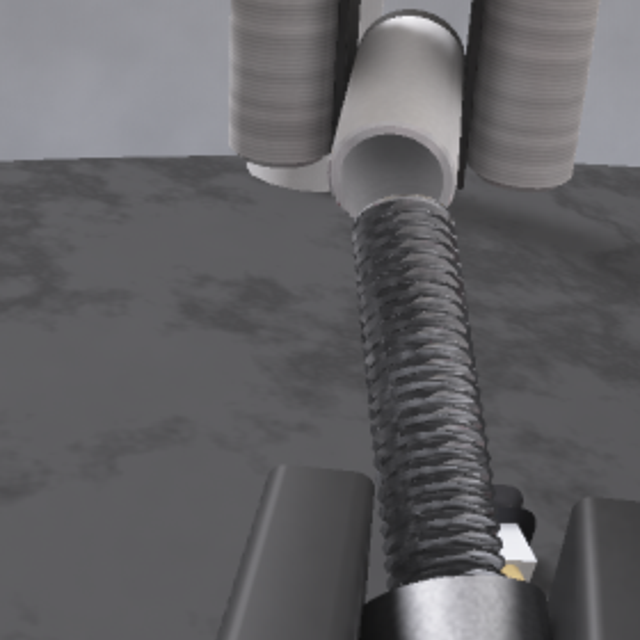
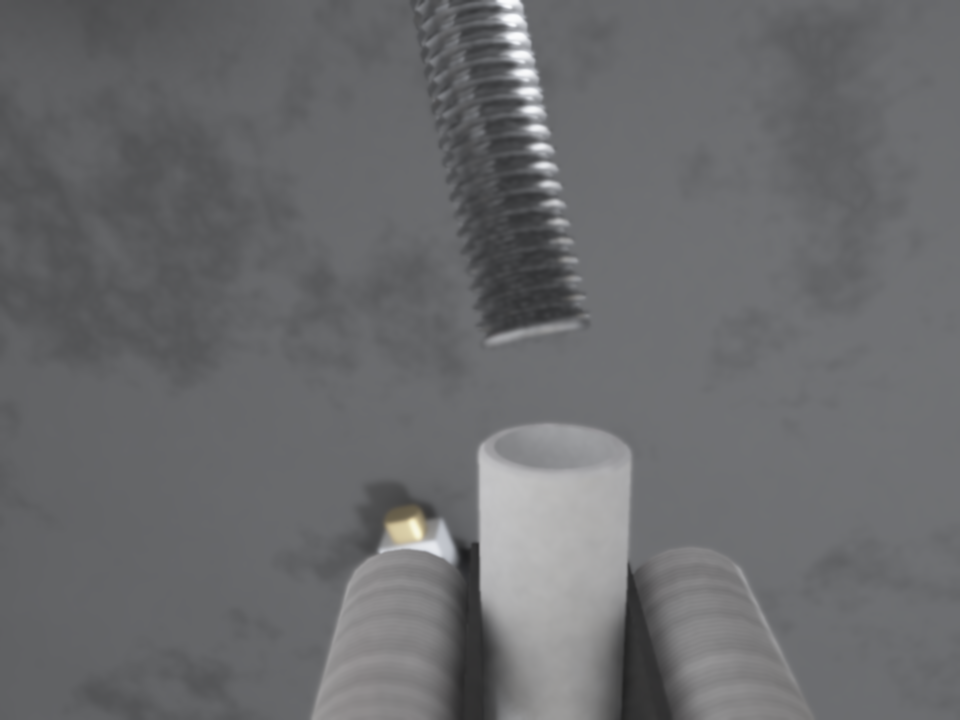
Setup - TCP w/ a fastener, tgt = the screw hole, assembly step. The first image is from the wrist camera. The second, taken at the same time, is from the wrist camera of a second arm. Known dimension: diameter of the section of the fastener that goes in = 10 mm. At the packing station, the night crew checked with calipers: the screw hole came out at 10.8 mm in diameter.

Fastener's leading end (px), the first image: (402, 224)
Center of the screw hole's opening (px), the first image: (391, 179)
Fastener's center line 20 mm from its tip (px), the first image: (424, 403)
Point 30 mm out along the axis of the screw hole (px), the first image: (362, 360)
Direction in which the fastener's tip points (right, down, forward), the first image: [-0.09, -0.90, 0.43]
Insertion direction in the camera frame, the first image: [0.08, -0.71, 0.70]
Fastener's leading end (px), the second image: (536, 339)
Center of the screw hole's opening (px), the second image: (554, 446)
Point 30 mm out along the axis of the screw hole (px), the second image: (559, 92)
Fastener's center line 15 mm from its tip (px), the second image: (501, 168)
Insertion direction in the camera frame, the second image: [0.01, 0.97, 0.25]
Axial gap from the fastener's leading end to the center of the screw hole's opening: 10.0 mm
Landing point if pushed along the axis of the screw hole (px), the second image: (535, 450)
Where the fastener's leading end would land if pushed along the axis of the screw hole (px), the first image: (409, 172)
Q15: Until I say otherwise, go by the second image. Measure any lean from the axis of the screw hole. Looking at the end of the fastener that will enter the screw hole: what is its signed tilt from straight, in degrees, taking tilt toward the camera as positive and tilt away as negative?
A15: 18°
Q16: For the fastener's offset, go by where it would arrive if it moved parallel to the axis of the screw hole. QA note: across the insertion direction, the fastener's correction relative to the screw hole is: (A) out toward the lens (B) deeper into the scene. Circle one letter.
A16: B
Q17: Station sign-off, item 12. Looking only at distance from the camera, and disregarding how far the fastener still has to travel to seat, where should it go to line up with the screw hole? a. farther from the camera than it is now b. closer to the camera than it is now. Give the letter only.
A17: a
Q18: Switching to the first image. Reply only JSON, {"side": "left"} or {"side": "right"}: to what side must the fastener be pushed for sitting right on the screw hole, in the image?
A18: {"side": "left"}
